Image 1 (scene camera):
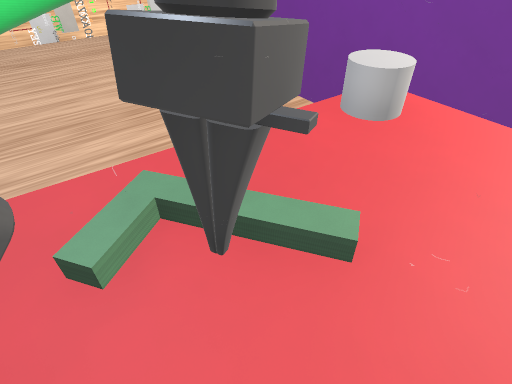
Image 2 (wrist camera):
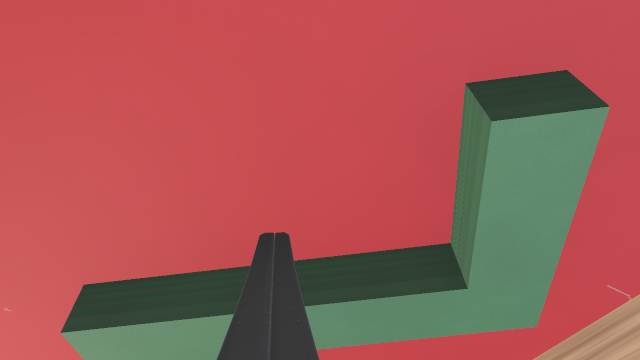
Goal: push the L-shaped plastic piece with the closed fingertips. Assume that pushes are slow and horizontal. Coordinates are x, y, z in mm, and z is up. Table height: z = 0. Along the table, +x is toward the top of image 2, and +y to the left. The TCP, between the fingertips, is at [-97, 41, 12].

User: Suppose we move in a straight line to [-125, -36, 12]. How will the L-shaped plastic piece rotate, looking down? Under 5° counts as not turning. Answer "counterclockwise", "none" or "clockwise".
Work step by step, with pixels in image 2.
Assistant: The push goes from [275, 237] to [500, 287].
In image 2, it goes mostly right.
The center of mass is at [354, 278].
The push's line passes above the center of mass.
Pushing right, above the center of mass, turns it clockwise.
Answer: clockwise

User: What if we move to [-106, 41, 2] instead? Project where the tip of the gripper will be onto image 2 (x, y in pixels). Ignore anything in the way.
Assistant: [277, 233]

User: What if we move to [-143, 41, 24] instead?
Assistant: [282, 355]

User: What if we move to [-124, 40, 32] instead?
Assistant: [282, 346]

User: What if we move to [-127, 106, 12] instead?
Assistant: [89, 304]

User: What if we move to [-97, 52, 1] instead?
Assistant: [240, 214]
